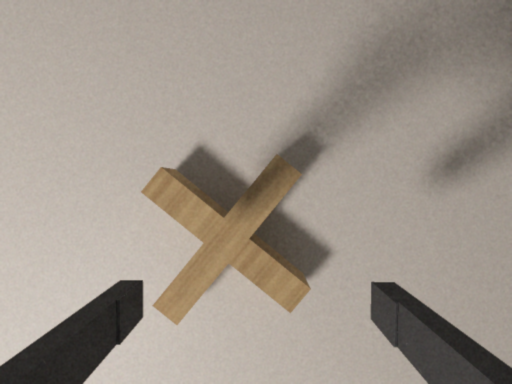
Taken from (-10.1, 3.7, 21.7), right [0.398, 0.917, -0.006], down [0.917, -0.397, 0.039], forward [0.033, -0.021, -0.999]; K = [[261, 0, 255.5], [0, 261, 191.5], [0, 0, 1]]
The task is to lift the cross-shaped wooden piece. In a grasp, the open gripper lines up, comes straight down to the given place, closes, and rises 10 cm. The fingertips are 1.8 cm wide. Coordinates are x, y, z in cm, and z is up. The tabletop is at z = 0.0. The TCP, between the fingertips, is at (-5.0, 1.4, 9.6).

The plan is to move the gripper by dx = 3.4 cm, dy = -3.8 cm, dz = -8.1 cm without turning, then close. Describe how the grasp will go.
A finger catches its edge, and pushes it aside.

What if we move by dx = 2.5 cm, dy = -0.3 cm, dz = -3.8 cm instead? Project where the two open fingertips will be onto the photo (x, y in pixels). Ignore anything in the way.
(182, 309) and (355, 311)

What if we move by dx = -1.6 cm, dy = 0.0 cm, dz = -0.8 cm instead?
(136, 262) and (351, 263)

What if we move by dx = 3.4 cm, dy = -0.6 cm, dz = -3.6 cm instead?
(183, 326) and (358, 327)

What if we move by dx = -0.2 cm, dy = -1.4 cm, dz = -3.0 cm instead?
(142, 281) and (324, 282)
